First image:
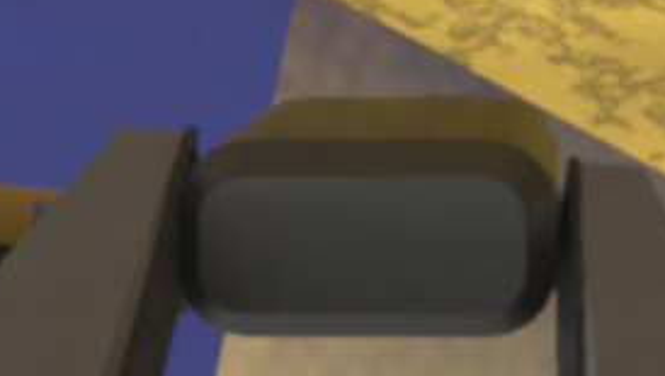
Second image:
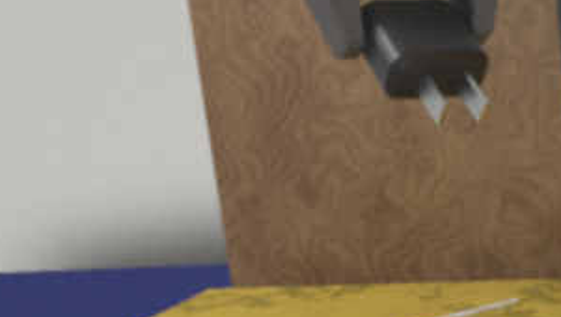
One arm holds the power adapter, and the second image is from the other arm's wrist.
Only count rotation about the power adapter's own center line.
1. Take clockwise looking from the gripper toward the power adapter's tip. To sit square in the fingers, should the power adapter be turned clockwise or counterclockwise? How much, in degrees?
6° clockwise
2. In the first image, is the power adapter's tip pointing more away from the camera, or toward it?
away
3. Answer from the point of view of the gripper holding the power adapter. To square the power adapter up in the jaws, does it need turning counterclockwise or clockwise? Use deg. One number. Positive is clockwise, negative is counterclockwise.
6
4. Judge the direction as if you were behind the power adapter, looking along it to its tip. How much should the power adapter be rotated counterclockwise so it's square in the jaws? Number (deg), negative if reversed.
-6
